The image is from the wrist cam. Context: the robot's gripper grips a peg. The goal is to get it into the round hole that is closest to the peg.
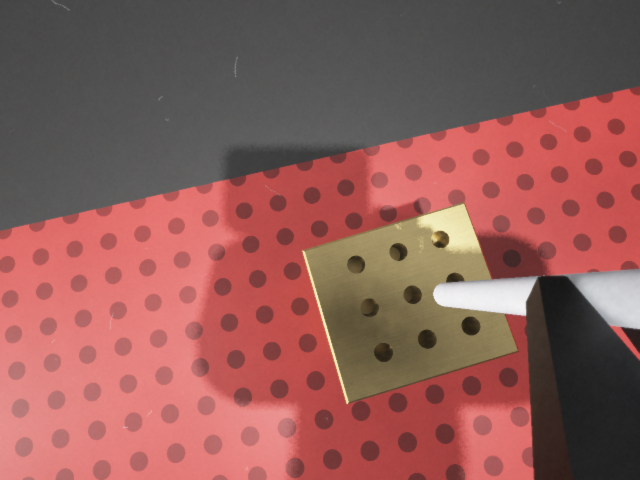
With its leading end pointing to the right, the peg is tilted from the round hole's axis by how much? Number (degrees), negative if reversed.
-2
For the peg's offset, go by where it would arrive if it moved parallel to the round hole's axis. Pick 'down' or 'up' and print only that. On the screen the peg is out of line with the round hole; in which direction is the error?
up
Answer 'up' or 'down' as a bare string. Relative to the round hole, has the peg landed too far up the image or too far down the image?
up
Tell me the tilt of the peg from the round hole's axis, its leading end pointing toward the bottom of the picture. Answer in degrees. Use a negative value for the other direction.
1
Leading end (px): [445, 294]
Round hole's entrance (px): [412, 294]
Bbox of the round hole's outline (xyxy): [403, 285, 421, 304]
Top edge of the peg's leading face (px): [444, 282]
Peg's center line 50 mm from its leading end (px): [567, 297]
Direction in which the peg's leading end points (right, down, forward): [-0.01, 0.15, 0.99]
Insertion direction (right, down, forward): [0.03, 0.14, 0.99]
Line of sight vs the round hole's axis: 13°
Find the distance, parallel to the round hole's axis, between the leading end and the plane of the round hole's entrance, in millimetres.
Unclear from nearly end-on: about 37 to 53 mm. A side view would settle it.
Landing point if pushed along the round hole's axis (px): [412, 292]
